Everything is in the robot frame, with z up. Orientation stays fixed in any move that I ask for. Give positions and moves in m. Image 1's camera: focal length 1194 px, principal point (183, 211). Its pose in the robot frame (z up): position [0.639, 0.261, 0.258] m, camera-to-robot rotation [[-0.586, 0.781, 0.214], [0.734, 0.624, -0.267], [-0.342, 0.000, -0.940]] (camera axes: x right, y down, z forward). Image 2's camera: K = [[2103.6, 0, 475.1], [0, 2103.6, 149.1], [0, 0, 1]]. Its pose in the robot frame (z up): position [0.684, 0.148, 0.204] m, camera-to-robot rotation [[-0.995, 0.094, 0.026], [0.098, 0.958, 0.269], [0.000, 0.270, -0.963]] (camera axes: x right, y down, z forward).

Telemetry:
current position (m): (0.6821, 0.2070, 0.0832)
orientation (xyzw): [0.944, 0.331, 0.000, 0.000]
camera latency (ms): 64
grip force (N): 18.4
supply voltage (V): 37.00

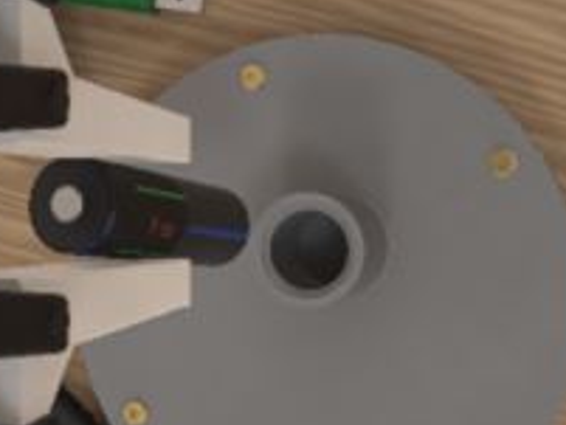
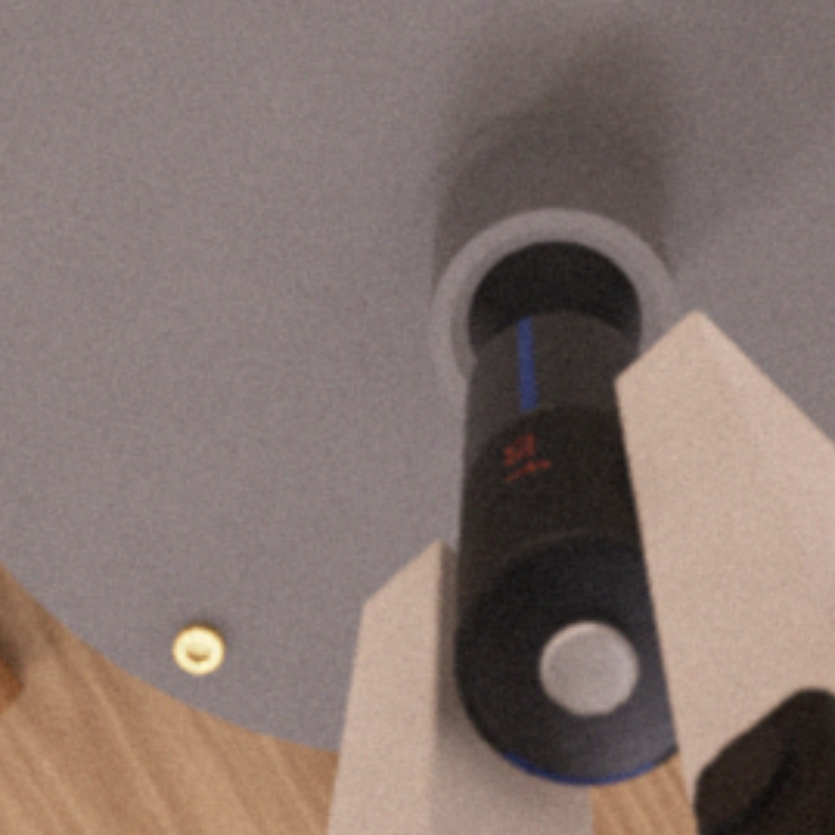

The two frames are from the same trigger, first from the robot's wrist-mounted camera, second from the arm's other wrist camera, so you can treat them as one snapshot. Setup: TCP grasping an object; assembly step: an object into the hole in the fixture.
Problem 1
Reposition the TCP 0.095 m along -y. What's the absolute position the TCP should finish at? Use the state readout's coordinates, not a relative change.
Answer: (0.6821, 0.1120, 0.0832)
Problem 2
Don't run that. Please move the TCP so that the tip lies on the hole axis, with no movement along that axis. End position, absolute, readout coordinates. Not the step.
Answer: (0.6818, 0.2159, 0.0832)
